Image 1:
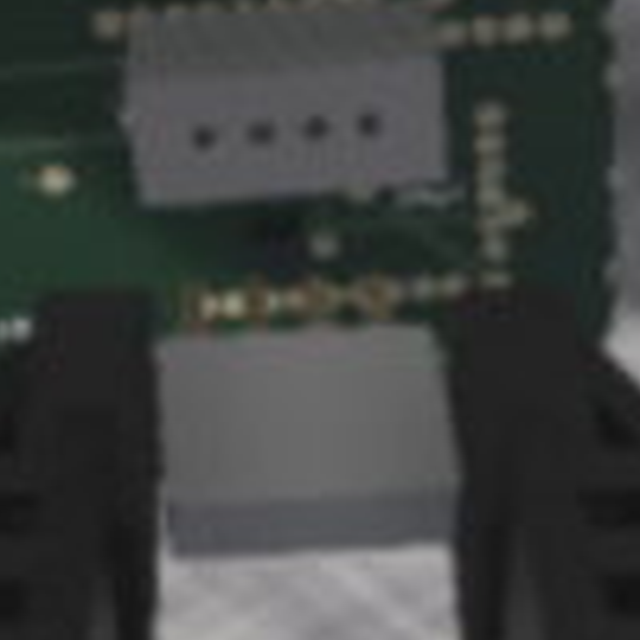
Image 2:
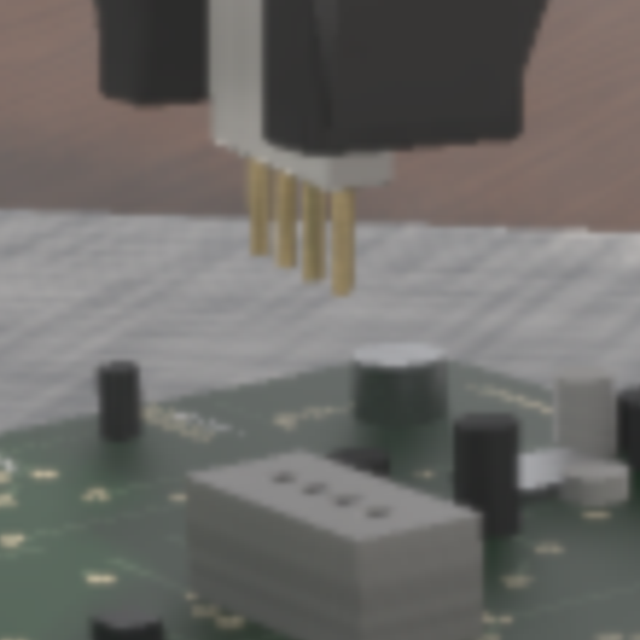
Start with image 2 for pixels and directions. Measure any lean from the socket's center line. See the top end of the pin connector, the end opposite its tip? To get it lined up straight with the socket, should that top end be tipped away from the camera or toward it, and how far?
Away from the camera, 3 degrees.
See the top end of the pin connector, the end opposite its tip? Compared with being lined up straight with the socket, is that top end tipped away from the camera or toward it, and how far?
Toward the camera, 3 degrees.
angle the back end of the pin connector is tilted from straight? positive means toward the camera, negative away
+3°
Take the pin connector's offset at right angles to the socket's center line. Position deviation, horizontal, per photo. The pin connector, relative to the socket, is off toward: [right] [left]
Left
